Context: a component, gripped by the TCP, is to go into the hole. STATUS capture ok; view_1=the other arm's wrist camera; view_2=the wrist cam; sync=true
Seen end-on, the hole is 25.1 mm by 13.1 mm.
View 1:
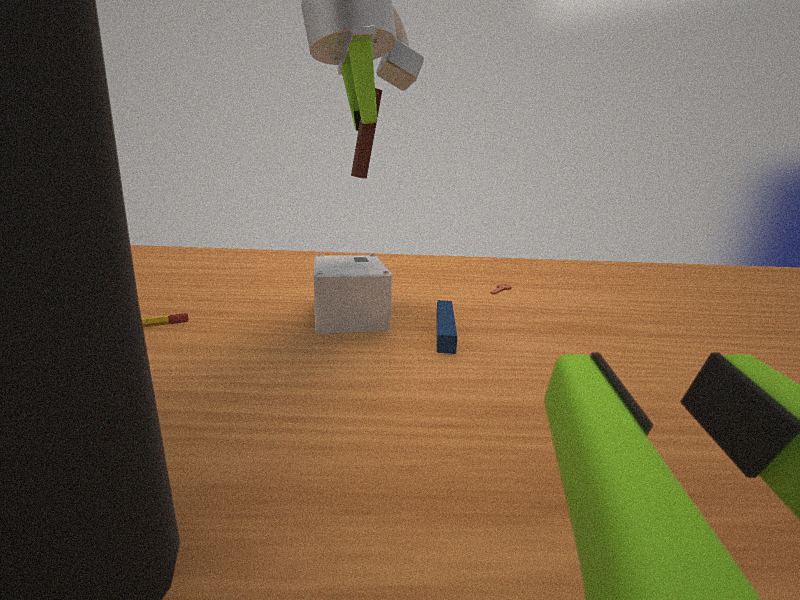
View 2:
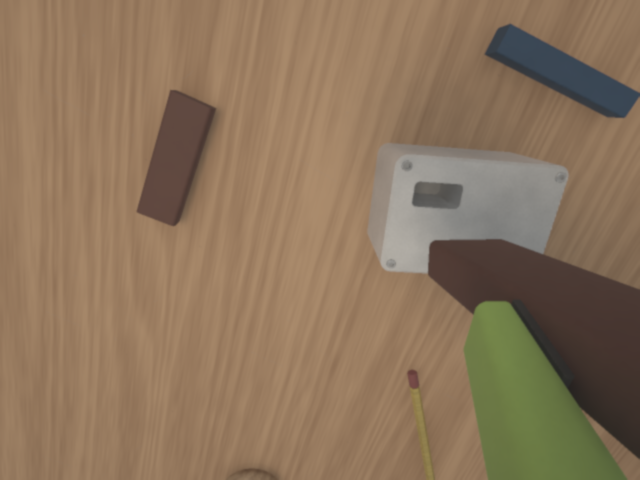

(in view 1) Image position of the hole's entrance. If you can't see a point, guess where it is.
(361, 259)

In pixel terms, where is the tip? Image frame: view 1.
(358, 177)

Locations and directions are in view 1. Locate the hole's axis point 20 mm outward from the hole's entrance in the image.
(361, 239)

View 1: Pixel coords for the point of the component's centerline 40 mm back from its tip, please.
(366, 133)

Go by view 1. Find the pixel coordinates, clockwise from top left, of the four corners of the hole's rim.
(353, 257), (366, 257), (369, 261), (355, 261)

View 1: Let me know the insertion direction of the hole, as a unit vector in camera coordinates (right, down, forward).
[-0.04, 0.96, 0.28]

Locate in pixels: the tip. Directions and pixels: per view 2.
(467, 258)

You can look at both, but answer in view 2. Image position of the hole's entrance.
(437, 195)

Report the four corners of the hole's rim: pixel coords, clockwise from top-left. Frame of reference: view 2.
(416, 181), (464, 184), (459, 209), (411, 206)

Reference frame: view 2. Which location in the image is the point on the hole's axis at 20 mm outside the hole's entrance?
(452, 206)

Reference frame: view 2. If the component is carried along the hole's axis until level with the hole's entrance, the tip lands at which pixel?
(404, 195)

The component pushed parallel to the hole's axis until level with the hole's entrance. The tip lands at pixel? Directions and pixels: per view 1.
(358, 256)

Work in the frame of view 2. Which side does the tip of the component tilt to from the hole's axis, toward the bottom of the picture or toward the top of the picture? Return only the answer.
down

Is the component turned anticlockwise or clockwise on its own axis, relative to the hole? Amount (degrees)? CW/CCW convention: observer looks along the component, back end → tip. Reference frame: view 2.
anticlockwise, 4°

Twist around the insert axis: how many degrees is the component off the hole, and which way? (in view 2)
4°, counterclockwise

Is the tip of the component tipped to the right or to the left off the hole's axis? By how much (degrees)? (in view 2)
left, 1°

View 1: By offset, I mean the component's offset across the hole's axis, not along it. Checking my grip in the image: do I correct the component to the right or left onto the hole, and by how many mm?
Right, 3.0 mm

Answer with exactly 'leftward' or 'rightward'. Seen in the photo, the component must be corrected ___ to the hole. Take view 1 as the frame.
rightward
